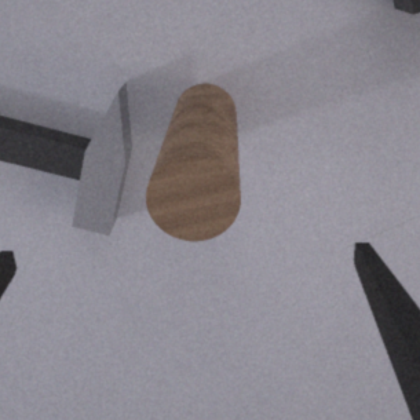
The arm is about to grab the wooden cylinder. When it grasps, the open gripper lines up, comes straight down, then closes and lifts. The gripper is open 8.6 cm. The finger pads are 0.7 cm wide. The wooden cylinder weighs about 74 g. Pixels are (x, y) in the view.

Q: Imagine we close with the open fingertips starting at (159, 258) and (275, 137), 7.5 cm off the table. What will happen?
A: A finger catches its edge, and pushes it aside.
